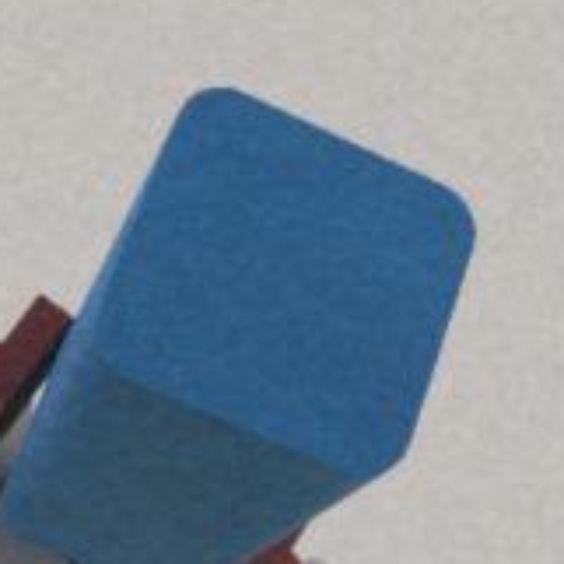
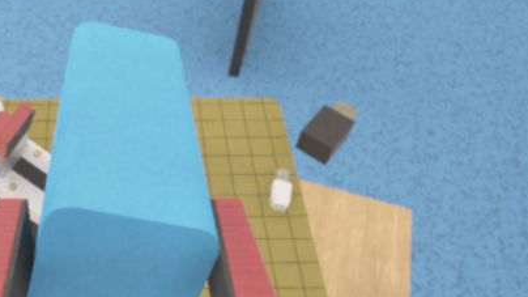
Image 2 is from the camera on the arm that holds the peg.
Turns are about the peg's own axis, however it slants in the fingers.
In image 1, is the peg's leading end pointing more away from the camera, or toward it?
Toward
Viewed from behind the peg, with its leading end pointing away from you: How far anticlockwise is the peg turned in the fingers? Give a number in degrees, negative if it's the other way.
-13
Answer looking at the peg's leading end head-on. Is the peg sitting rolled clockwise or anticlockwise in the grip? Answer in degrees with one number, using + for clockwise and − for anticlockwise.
-13
